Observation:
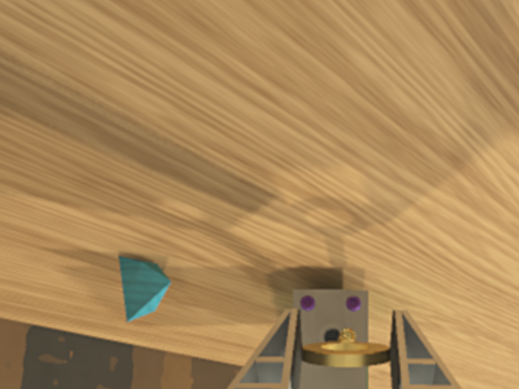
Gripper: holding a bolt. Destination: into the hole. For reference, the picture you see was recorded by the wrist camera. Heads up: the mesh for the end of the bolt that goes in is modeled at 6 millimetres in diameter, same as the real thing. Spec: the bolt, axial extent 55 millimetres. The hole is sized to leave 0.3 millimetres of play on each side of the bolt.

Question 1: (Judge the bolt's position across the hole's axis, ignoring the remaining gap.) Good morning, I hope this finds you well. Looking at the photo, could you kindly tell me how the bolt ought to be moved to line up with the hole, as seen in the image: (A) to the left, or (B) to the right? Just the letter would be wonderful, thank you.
A

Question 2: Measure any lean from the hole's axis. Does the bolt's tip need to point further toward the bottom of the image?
Yes
